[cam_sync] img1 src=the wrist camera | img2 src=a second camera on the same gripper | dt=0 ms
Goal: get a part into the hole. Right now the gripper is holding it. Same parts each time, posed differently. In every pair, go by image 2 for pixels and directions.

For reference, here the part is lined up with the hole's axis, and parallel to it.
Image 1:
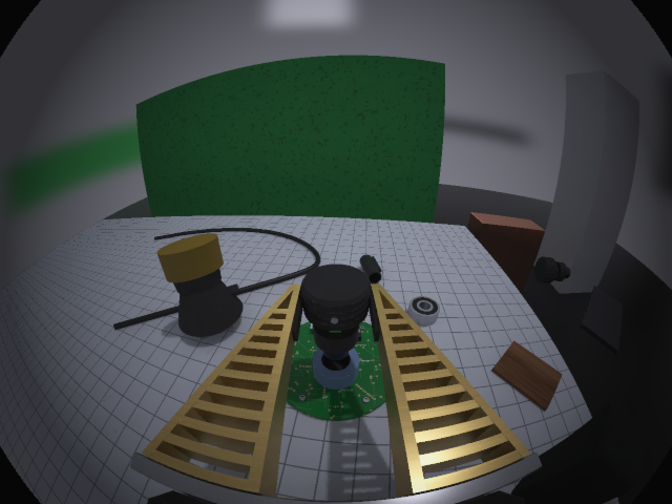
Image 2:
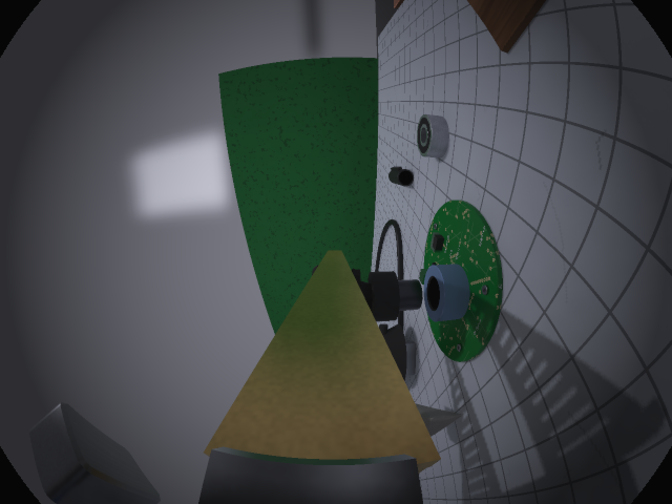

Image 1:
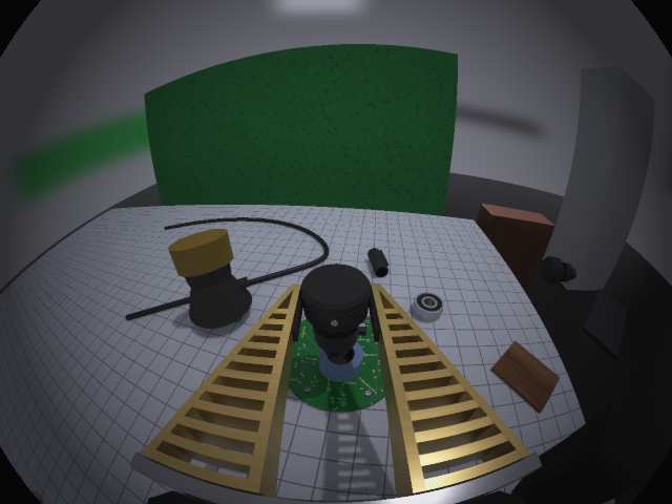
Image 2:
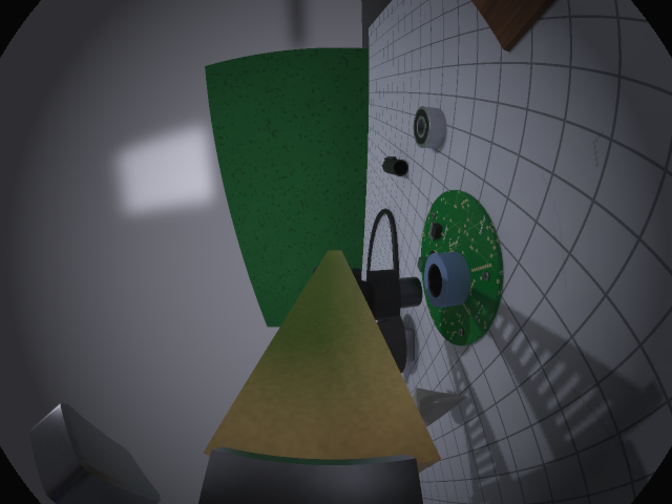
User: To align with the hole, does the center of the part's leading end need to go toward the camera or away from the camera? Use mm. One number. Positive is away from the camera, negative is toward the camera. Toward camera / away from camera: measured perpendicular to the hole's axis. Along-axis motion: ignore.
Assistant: 1
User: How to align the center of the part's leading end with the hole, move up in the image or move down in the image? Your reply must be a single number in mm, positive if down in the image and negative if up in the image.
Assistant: -5
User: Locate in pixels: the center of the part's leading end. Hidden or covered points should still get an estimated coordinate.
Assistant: [417, 291]
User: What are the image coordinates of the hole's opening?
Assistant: [434, 280]
